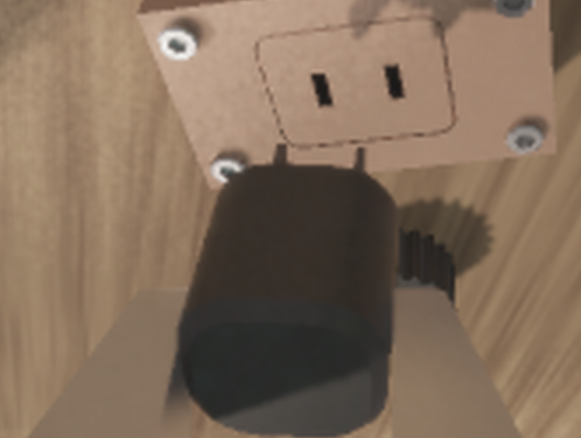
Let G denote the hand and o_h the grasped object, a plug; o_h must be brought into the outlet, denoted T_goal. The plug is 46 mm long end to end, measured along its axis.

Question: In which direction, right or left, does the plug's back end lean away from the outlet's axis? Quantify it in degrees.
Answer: left, 3°
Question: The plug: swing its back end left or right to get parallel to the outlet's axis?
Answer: right
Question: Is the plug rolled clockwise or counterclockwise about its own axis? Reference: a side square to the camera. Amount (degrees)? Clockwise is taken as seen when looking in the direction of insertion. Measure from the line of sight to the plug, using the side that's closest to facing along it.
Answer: counterclockwise, 11°
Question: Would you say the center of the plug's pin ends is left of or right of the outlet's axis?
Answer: left
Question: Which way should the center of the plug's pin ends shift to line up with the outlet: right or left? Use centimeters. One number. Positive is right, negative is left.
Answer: 0.48
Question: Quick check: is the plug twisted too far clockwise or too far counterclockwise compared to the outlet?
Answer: clockwise
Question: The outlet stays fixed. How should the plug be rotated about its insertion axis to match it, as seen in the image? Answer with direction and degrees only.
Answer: counterclockwise 9 degrees
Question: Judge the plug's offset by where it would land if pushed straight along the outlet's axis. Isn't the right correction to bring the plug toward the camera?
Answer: Yes
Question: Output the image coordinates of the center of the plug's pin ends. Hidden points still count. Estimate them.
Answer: (322, 160)
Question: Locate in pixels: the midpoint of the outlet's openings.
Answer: (358, 86)
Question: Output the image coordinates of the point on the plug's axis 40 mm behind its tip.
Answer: (287, 349)
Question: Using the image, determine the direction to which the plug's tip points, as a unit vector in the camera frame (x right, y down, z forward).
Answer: [0.07, -0.67, 0.73]
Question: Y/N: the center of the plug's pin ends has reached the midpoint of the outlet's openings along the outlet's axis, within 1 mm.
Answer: no
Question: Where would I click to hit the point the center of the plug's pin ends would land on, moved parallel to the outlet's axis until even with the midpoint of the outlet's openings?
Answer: (330, 89)
